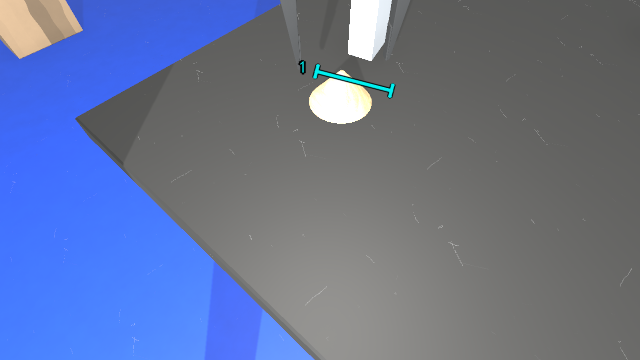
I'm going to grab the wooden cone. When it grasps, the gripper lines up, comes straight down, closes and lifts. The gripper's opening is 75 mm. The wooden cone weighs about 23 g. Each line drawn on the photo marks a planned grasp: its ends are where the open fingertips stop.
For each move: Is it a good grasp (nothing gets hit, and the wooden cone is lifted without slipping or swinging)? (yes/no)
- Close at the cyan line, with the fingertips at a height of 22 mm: no
